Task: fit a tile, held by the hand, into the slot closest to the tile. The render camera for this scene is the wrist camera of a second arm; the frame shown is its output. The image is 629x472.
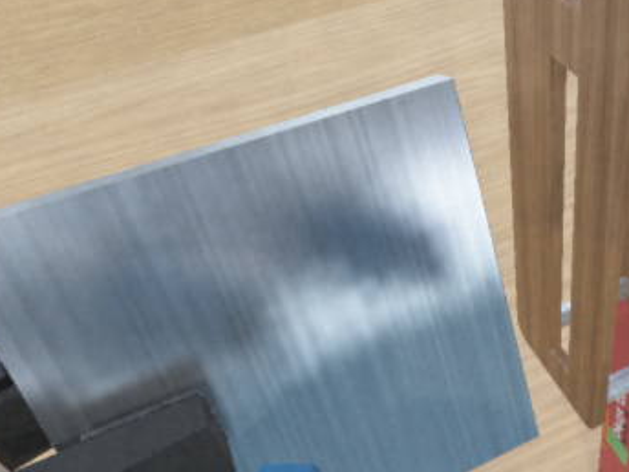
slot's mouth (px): [560, 242]
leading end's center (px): [494, 272]
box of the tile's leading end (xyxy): [440, 73, 539, 436]
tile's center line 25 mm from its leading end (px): [359, 327]
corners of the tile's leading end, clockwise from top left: [440, 73], [453, 77], [539, 436], [525, 419]
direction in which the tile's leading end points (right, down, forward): [0.88, -0.35, 0.31]
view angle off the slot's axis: 68°
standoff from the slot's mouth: 13 mm
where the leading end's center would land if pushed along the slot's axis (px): [560, 245]
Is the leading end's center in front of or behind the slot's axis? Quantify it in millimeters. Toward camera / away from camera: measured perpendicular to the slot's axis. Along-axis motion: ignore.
1 mm behind
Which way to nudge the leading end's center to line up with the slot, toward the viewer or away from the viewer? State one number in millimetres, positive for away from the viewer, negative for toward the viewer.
-1
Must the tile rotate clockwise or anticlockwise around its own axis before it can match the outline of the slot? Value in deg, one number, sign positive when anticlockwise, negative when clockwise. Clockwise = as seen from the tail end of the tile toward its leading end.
-21
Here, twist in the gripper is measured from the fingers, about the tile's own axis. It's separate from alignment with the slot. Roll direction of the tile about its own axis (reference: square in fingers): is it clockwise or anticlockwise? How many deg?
21° anticlockwise
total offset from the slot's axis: 1 mm
